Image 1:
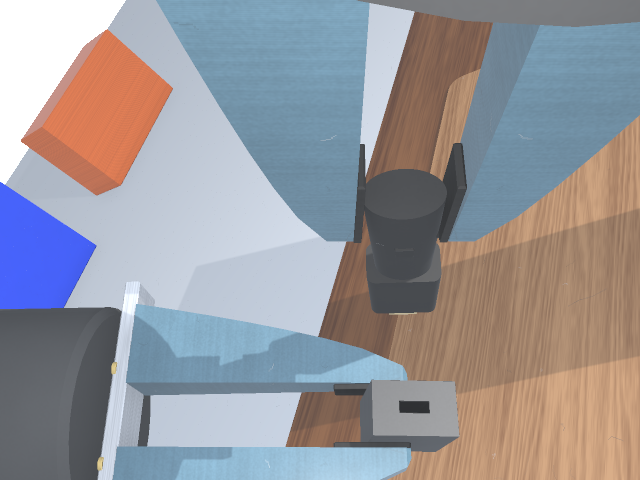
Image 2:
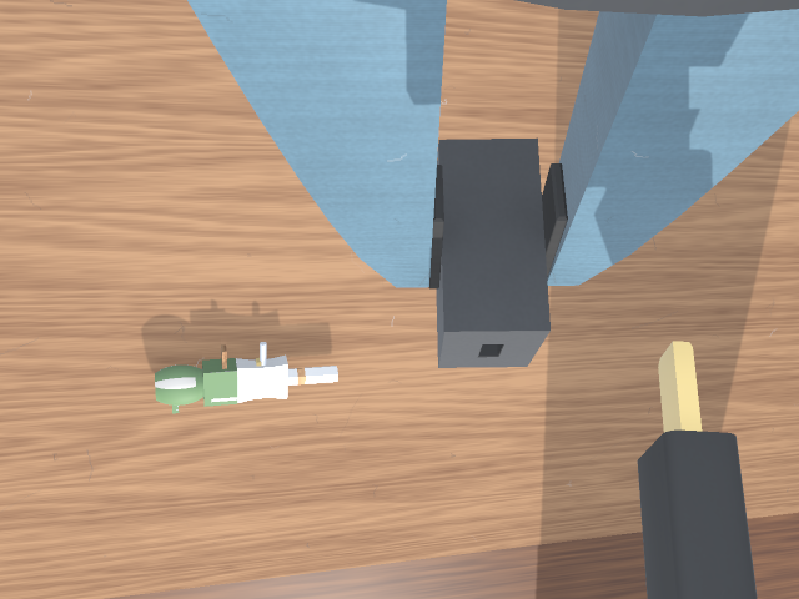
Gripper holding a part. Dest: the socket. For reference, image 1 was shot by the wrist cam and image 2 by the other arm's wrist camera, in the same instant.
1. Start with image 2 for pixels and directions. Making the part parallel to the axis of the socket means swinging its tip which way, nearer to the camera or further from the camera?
nearer
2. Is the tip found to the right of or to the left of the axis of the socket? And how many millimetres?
34.0 mm right
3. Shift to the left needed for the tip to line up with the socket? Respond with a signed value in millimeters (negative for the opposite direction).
34.0
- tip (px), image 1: x=402, y=310
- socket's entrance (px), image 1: x=414, y=407
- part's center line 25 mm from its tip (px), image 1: x=402, y=290
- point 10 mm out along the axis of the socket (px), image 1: x=419, y=401
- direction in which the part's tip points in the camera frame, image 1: [0.11, 0.36, 0.92]
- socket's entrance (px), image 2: x=490, y=350
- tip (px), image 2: x=674, y=350
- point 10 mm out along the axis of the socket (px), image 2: x=493, y=402
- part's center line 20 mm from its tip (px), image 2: x=684, y=454
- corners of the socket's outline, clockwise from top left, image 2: x=483, y=344, x=503, y=344, x=497, y=356, x=478, y=357
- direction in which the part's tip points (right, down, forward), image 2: [0.06, -0.89, 0.45]
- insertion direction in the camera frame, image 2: [-0.01, -0.96, 0.30]
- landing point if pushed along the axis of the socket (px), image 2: x=673, y=345
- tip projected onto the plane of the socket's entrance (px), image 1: x=402, y=311
